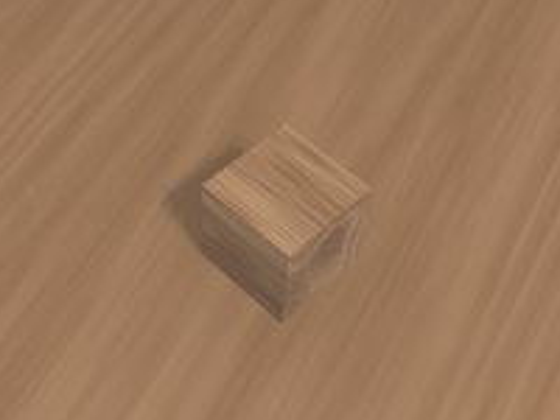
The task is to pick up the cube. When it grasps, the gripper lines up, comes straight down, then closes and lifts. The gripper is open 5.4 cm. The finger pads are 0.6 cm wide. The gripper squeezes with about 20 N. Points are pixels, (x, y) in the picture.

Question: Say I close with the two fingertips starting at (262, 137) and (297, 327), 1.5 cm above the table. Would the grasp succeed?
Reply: Yes
